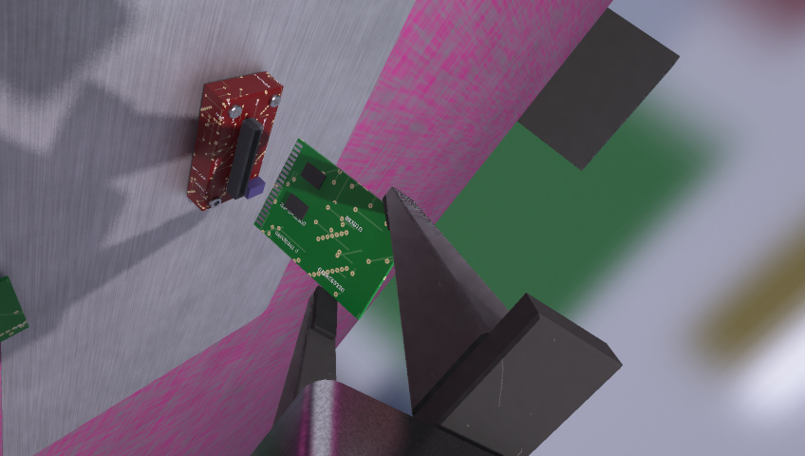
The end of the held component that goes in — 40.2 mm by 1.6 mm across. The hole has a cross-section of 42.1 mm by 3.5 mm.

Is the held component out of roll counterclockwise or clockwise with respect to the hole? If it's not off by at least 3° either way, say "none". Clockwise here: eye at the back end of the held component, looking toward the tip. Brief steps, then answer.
Across its tip, its midline runs from [254, 223] to [299, 138]
Matched to the hole, that would run from [270, 220] to [282, 138]
So it's rolled about 24° clockwise
Answer: clockwise

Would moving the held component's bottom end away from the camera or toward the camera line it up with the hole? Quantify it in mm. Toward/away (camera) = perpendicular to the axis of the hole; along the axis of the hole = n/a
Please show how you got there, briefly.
Tip at [276, 182], hole at [249, 165]
Gap along the axis ≈ 32.6 mm
Pushed straight in, it lands at [222, 132]
Its miss has a component of 41.5 px toward the camera
Scale that way ≈ 1.25 px/mm
Offset = 41.5 / 1.25 = 33.2 mm
Answer: away, 33.2 mm

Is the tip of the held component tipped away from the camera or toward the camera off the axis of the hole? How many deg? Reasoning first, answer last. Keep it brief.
If it were straight, the held component would be seen about 64° from end-on
It's seen about 53° from end-on
Its back end leans 64 - 53 = 11° toward the camera, so its tip points away from the camera
Answer: away, 11°

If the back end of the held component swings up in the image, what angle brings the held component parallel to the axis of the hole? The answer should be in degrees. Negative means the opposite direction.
-2
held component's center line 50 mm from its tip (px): [364, 255]
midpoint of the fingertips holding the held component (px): [359, 248]
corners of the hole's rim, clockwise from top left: [255, 131], [261, 129], [243, 194], [238, 197]
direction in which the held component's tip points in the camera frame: [-0.73, -0.56, 0.39]
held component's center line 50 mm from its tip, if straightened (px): [366, 265]
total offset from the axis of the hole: 33.3 mm
